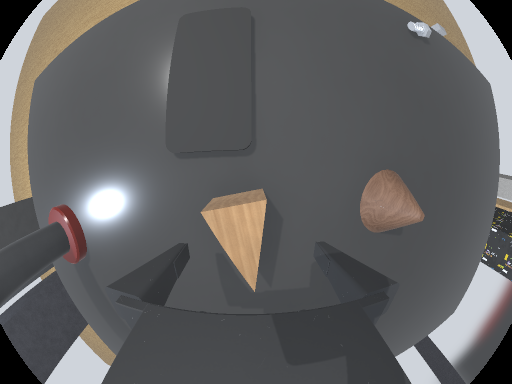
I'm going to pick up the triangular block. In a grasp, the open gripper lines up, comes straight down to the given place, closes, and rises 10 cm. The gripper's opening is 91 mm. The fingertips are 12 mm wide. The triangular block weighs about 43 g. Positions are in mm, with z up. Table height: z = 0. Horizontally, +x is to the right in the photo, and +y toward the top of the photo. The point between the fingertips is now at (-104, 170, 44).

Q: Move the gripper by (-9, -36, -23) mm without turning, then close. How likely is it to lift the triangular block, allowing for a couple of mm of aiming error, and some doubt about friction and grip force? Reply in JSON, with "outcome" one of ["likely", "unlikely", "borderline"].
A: {"outcome": "likely"}

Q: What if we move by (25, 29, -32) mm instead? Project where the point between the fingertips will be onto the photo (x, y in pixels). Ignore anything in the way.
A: (282, 200)

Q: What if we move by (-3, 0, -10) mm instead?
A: (246, 245)

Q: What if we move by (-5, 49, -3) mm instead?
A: (242, 181)

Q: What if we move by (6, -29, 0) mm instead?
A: (259, 283)

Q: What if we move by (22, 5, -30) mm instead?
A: (277, 228)

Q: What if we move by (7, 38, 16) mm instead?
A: (264, 206)
